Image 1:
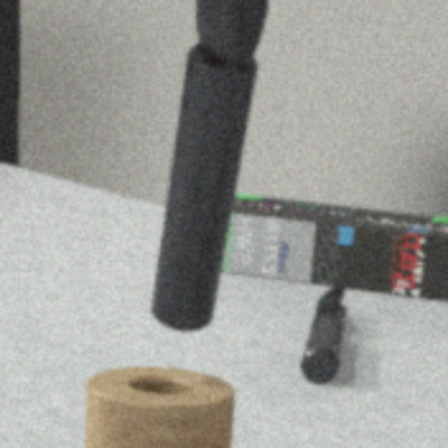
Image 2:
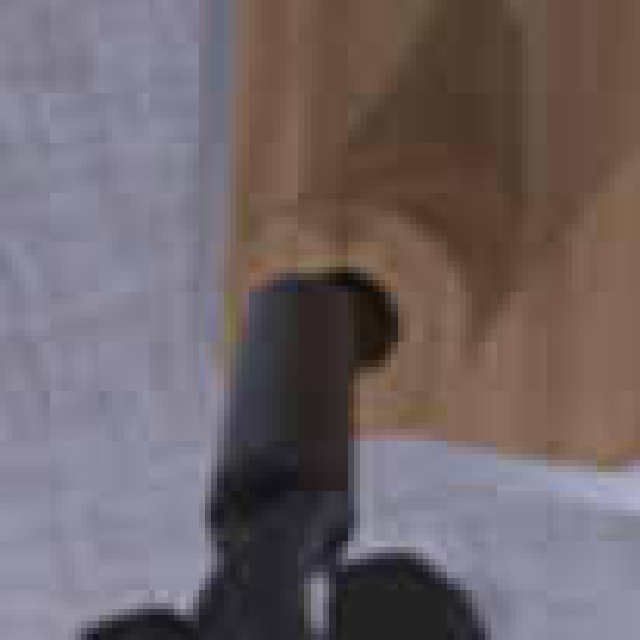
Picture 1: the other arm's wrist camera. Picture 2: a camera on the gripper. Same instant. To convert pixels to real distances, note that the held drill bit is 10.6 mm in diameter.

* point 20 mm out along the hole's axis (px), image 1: [167, 265]
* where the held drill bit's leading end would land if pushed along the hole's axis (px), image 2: [333, 289]
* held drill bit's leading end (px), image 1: [180, 319]

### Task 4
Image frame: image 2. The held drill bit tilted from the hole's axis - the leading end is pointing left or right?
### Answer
left
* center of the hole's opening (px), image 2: [345, 321]
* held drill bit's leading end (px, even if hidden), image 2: [300, 323]
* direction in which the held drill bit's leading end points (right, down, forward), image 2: [0.08, -0.32, 0.94]

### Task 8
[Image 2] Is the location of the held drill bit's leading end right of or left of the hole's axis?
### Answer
left
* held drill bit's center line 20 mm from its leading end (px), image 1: [199, 206]
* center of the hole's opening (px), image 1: [161, 385]
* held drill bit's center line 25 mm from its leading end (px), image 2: [290, 422]
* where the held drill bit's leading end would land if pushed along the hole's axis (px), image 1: [177, 382]

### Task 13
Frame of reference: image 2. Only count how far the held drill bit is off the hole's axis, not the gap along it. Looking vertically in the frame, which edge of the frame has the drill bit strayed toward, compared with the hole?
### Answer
The top edge
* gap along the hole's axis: 0.011 m

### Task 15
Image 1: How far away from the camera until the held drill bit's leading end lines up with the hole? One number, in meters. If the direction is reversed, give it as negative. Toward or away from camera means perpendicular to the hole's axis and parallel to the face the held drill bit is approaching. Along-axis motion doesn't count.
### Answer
-0.002

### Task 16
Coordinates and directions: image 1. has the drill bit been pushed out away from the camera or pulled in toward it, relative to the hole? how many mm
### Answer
pushed out away from the camera, 2 mm
